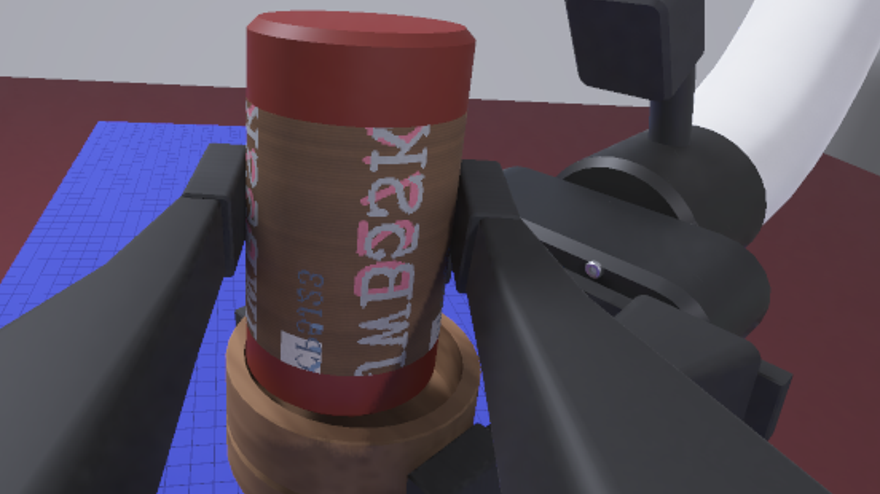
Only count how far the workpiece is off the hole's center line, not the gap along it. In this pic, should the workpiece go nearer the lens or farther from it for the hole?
Farther

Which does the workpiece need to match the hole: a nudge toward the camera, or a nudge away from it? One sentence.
It needs a nudge away from the camera.

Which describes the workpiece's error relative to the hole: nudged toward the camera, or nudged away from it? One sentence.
It's nudged toward the camera.

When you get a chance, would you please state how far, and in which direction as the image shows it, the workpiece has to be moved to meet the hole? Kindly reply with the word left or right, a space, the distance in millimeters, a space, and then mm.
right 2.9 mm

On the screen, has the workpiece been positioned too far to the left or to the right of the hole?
It has been positioned too far to the left.

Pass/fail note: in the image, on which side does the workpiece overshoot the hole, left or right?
Left
